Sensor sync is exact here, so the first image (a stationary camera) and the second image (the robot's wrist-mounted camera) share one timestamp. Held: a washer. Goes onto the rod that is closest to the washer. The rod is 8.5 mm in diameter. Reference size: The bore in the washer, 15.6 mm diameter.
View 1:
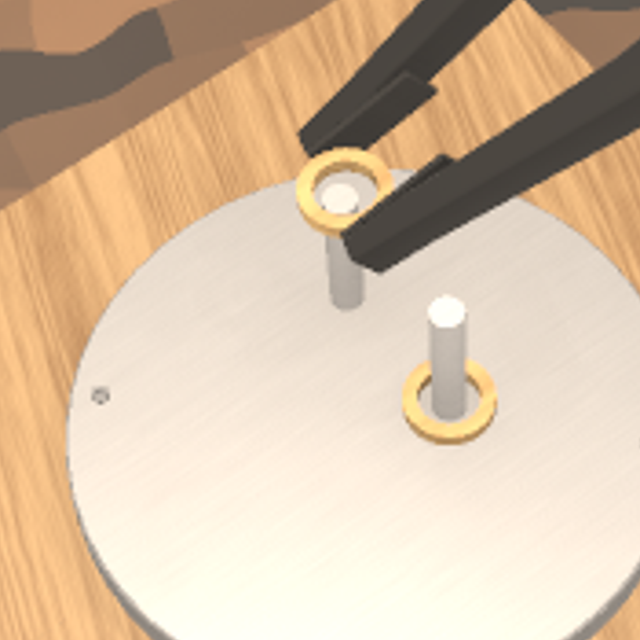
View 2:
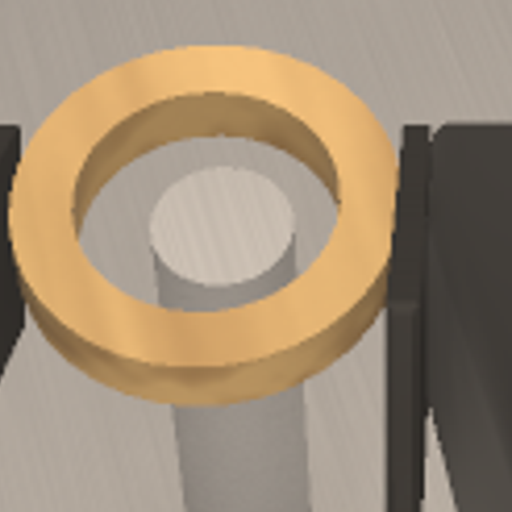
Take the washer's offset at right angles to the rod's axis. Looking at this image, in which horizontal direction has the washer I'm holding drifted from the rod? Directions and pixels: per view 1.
To the right.
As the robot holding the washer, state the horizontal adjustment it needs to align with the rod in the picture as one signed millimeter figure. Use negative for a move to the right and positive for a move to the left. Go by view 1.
+1 mm
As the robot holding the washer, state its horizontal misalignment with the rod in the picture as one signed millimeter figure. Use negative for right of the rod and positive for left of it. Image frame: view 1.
-1 mm
